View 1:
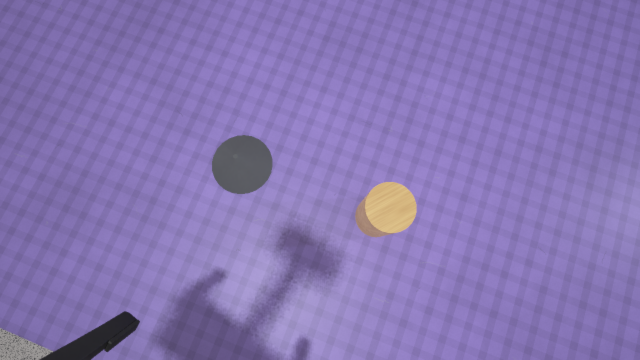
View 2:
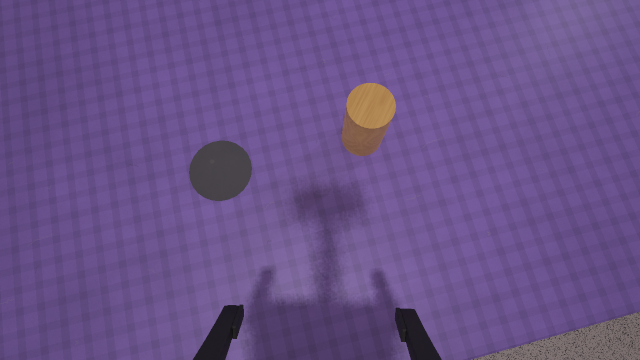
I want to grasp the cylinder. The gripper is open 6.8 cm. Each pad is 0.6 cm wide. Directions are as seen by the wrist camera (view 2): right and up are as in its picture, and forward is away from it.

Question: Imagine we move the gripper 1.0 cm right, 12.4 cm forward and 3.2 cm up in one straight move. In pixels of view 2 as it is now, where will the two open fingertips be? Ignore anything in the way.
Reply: (289, 214) and (377, 216)

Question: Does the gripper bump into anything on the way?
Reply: Yes

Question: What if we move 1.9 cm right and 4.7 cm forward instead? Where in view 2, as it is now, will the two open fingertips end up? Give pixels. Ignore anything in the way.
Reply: (294, 282) and (413, 284)

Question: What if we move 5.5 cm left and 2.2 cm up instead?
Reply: (123, 261) and (273, 263)

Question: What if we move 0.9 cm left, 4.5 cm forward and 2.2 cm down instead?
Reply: (243, 321) and (363, 324)

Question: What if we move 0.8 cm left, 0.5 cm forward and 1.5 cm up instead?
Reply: (229, 274) and (376, 277)

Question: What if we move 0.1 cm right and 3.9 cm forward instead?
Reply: (260, 285) and (383, 288)

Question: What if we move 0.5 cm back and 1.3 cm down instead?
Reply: (241, 343) and (397, 346)

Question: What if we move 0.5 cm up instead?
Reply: (243, 299) and (394, 301)
